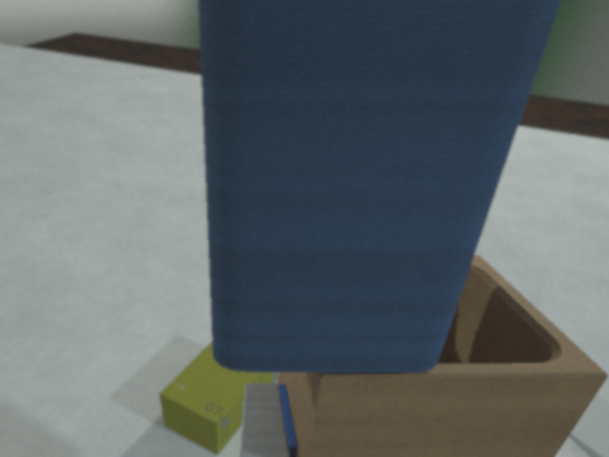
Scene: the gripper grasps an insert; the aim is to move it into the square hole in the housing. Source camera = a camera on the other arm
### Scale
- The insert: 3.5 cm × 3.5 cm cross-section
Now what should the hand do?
Roll the insert 2° counterclockwise, as seen from its back end. Shift the insert 17.7 mm right and 12.4 mm away from the camera. Then slide it straight in.

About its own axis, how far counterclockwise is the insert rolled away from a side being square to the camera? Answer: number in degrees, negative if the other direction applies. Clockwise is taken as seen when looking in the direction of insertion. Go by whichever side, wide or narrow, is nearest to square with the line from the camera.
11

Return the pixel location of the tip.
x=313, y=312

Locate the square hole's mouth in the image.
x=417, y=302

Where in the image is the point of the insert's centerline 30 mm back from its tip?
x=336, y=123

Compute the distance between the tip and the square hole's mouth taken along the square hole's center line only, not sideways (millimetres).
1.5 mm

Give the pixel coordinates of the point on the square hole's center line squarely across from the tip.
x=419, y=295

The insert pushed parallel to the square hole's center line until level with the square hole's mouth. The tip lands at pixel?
x=312, y=319
